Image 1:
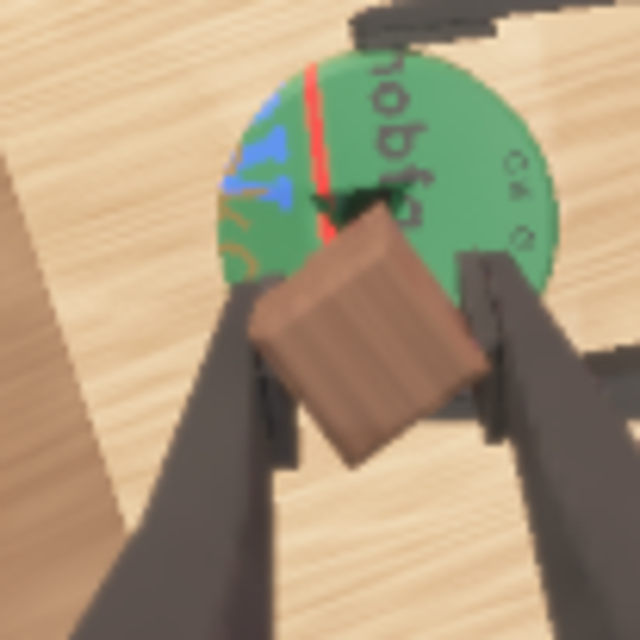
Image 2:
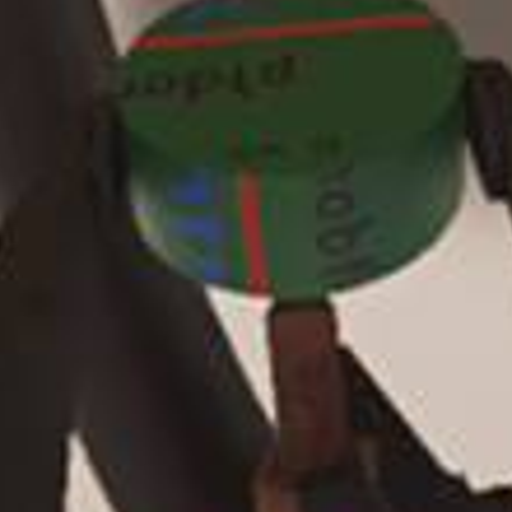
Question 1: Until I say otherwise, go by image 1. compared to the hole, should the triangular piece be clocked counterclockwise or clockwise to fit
clockwise
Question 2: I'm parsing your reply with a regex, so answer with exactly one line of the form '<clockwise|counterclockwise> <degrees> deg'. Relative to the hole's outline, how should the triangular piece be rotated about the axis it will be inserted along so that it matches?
clockwise 29.6 deg
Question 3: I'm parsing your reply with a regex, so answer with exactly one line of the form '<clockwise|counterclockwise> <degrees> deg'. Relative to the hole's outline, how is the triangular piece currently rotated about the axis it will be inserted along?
counterclockwise 29.6 deg
